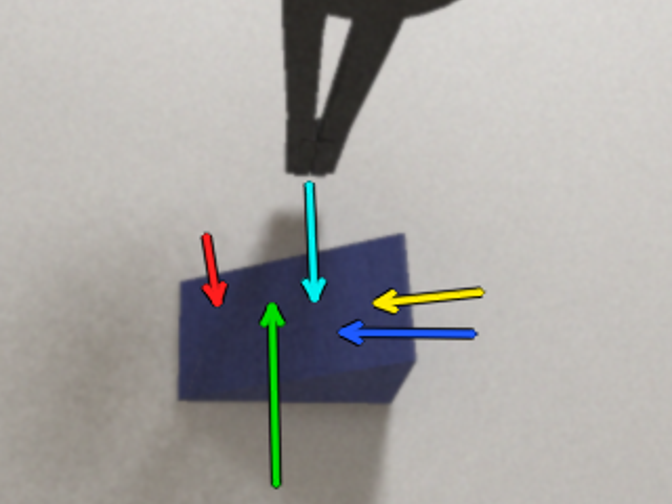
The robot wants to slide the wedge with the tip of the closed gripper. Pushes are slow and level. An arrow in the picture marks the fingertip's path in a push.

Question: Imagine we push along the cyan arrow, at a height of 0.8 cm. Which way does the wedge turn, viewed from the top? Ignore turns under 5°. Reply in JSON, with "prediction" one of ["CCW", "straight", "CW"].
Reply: {"prediction": "straight"}
